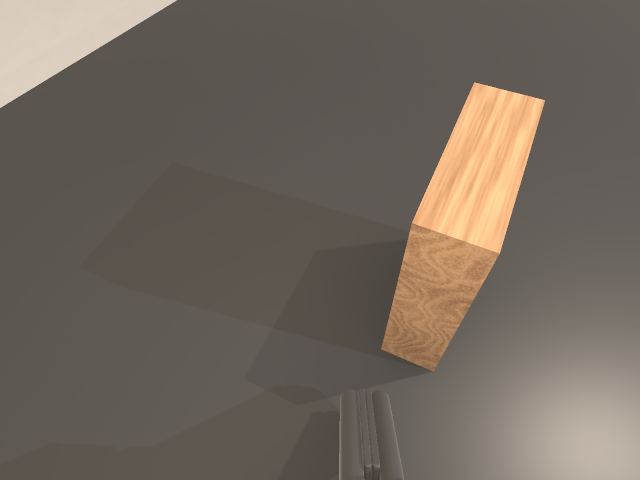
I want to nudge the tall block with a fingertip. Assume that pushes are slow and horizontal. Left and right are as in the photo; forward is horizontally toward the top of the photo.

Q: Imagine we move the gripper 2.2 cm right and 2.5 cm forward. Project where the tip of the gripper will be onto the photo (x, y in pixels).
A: [434, 327]

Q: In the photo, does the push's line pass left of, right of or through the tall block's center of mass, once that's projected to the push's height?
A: Right of it

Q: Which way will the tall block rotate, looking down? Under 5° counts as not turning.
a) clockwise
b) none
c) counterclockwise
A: c
